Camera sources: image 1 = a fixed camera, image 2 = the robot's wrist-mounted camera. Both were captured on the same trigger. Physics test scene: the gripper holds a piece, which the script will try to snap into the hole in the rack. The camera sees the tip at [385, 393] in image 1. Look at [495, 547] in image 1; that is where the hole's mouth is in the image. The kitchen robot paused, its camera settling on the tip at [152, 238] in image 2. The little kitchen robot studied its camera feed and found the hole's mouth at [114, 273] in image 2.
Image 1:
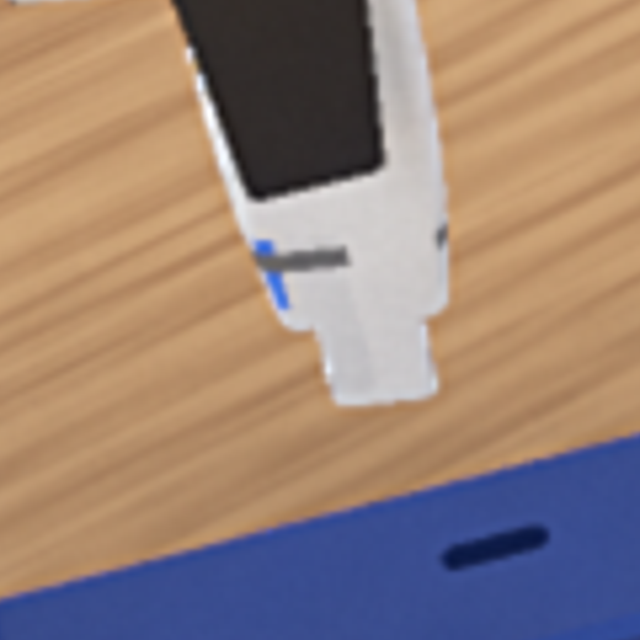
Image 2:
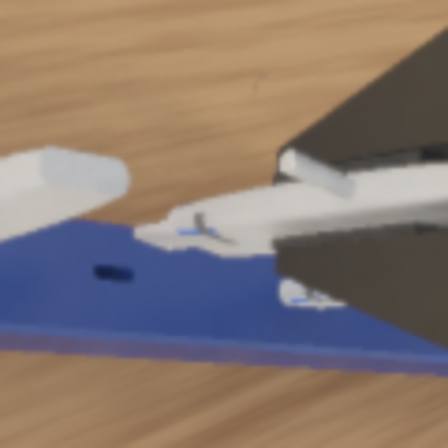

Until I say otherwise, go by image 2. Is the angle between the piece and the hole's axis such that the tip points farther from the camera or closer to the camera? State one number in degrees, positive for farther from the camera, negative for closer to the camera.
1.3

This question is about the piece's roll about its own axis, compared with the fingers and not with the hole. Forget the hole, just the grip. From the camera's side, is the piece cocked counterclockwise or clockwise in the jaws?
clockwise

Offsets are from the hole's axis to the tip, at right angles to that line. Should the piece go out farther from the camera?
Yes

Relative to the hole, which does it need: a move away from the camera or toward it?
away

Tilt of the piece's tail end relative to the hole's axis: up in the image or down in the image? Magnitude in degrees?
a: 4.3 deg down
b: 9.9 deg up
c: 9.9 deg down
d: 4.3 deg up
a

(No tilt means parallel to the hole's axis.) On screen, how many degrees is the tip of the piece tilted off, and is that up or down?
4.3°, up
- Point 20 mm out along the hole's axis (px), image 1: [443, 299]
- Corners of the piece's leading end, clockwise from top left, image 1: [334, 389], [437, 377], [437, 397], [334, 408]
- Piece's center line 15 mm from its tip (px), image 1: [344, 211]
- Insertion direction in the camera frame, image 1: [0.08, 0.78, 0.62]
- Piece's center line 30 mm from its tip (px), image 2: [358, 211]
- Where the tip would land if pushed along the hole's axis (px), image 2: [87, 254]
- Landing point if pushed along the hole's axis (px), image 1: [419, 540]

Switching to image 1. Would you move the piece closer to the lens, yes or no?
Yes
